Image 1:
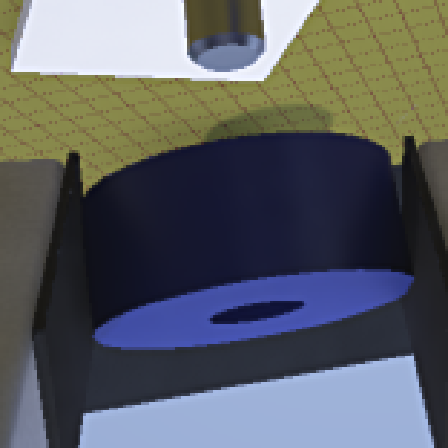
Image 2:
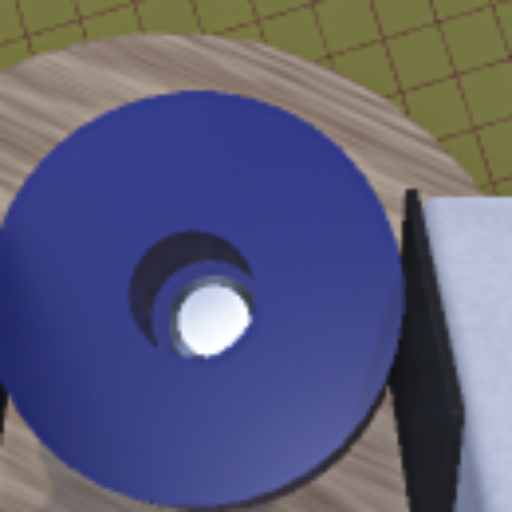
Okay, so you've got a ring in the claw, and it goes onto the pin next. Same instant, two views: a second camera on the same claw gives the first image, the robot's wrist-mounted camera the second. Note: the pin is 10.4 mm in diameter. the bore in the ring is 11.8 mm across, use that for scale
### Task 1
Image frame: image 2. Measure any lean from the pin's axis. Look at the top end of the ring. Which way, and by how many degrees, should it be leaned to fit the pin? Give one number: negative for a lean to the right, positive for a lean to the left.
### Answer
-3°

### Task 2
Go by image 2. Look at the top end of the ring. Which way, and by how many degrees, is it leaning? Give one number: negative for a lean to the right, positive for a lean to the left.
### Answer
+3°

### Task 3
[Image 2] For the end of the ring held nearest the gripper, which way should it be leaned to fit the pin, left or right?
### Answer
right

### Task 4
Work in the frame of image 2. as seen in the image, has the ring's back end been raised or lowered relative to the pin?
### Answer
it's been raised.

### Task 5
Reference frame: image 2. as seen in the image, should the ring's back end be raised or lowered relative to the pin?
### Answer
it should be lowered.

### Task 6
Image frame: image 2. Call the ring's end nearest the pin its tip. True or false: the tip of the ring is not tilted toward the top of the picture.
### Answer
True

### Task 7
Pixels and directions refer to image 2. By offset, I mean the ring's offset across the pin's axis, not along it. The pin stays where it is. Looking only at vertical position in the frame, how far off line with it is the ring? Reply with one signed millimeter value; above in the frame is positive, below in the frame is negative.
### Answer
-0.9 mm

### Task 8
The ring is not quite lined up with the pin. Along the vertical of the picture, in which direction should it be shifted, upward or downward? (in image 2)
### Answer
Upward

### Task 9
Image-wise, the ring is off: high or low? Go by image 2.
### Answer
Low
